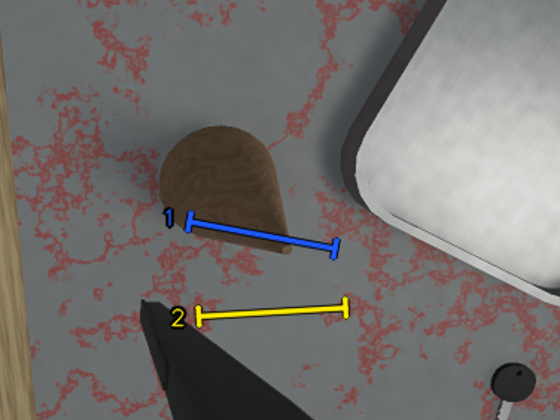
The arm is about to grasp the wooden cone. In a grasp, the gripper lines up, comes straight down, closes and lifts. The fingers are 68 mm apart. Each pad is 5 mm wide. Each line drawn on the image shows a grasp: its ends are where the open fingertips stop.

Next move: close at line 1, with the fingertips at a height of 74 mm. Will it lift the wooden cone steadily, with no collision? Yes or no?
Yes
